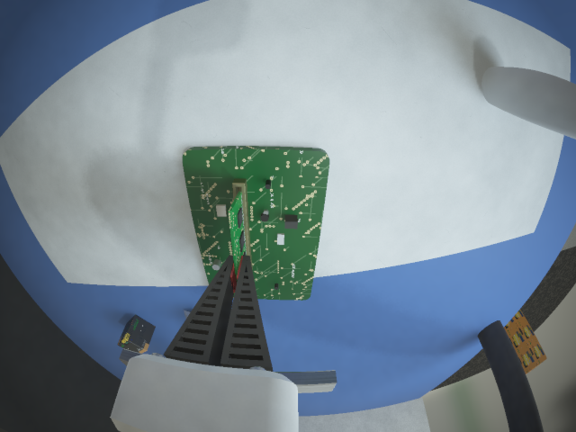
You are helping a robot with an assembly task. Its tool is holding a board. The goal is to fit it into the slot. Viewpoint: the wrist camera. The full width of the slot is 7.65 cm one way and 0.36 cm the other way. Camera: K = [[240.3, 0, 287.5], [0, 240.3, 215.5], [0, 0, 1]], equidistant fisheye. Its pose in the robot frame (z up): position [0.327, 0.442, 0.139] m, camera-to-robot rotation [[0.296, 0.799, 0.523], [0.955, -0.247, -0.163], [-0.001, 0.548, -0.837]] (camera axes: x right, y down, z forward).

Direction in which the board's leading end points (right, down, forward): [-0.05, -0.35, 0.94]
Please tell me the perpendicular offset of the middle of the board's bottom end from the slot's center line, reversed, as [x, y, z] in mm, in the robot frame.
[-1.2, -2.7, 0.0]
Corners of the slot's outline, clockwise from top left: (235, 186), (241, 186), (249, 276), (244, 276)
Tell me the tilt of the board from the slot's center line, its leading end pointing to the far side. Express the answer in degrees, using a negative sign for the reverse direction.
13
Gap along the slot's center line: 10 mm
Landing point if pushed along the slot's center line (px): (246, 238)
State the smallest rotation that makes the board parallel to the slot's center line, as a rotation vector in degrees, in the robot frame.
[6, 11, 0]
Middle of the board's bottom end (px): (244, 247)
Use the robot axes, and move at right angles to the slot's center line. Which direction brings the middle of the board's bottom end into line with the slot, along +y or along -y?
-y
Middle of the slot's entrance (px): (242, 237)
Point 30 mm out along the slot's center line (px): (235, 269)
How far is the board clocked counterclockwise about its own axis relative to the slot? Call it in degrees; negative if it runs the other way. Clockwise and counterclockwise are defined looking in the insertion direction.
2
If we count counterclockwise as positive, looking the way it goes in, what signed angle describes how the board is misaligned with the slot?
2°
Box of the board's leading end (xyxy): [239, 193, 250, 291]
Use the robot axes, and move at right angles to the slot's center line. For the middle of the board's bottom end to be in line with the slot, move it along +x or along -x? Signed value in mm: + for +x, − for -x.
-1
